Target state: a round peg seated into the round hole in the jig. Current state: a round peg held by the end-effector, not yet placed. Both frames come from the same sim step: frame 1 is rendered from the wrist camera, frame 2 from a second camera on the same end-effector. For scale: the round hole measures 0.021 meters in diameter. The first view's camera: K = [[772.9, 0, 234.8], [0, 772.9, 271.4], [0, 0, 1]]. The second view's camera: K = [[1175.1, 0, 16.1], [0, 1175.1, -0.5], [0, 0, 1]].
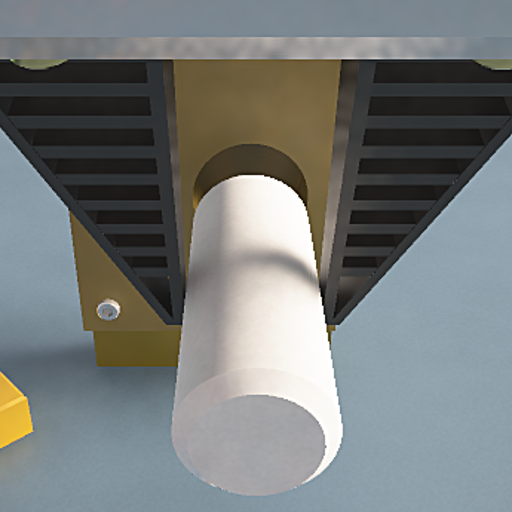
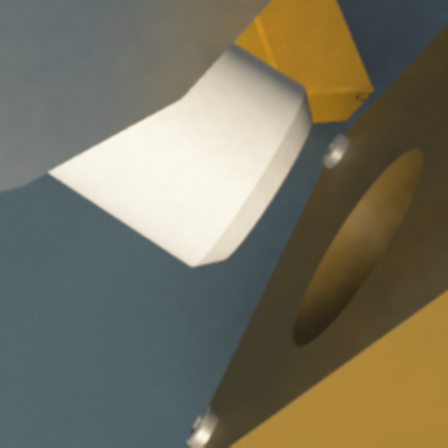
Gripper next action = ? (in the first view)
It's lined up and straight, so slide it straight in.
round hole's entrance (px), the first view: [250, 197]
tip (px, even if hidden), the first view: [250, 222]
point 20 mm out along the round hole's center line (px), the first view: [252, 252]
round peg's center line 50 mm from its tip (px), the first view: [256, 423]
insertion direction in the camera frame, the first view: [0.00, -0.52, 0.85]
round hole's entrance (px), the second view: [356, 246]
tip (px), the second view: [266, 188]
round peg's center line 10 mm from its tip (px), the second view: [173, 128]
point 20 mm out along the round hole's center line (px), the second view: [168, 126]
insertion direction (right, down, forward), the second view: [0.84, 0.53, -0.14]
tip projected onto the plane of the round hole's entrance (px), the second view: [356, 245]
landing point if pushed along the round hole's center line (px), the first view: [249, 197]
